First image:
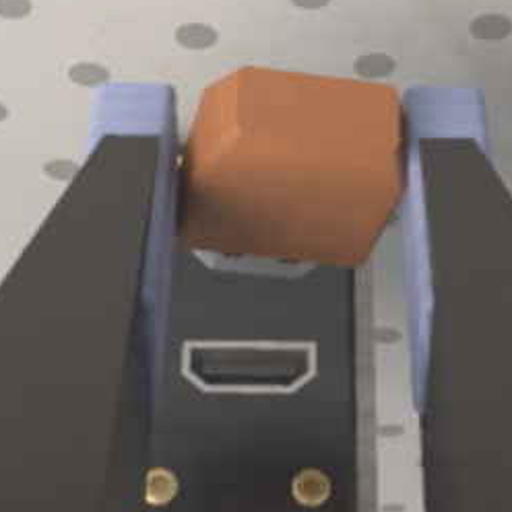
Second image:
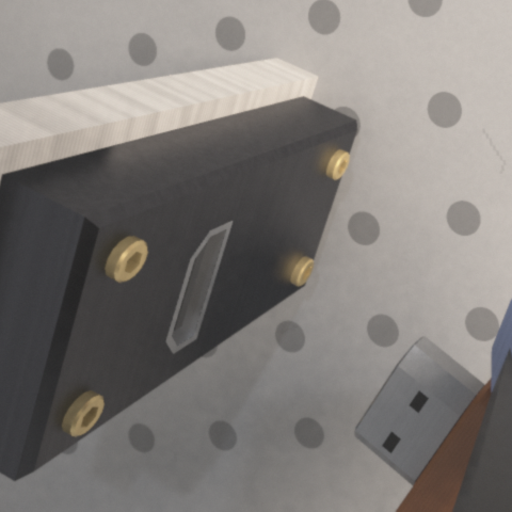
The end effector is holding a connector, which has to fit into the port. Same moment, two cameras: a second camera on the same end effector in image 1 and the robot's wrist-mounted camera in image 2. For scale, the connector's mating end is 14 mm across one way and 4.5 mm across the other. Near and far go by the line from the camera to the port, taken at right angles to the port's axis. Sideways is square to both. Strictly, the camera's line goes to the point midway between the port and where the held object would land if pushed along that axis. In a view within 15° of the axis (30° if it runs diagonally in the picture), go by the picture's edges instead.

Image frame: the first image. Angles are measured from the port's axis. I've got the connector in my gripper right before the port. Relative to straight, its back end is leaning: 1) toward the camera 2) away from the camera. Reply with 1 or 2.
1
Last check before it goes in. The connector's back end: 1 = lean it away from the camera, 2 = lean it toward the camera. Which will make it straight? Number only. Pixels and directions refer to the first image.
1
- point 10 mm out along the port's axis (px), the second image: (269, 328)
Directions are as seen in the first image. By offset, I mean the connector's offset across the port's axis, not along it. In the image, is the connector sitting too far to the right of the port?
Yes
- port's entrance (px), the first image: (249, 366)
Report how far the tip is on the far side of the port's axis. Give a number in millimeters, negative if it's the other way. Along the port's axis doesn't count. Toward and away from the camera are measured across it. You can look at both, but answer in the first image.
1.1
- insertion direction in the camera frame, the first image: [-0.02, 0.59, 0.81]
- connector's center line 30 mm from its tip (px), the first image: (313, 118)
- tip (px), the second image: (384, 388)
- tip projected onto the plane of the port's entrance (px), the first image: (256, 358)
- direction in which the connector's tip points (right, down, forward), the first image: [-0.22, 0.53, 0.82]
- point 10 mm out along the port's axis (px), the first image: (248, 328)
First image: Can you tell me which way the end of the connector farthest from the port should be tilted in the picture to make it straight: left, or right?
Left
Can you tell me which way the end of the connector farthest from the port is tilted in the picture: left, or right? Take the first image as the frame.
Right
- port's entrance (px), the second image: (196, 290)
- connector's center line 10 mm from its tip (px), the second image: (454, 446)
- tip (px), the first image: (254, 256)
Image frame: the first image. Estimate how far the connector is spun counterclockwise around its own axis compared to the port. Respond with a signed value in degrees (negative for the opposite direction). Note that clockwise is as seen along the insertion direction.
0
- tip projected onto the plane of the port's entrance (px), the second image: (200, 293)
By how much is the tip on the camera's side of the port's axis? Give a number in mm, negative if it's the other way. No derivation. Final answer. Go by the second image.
-1.5
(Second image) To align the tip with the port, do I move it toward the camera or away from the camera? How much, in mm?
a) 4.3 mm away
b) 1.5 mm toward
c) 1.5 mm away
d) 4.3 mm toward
b
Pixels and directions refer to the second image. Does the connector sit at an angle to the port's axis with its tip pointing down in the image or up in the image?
up
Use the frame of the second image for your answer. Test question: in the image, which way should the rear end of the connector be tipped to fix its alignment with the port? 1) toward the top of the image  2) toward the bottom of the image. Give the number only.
1
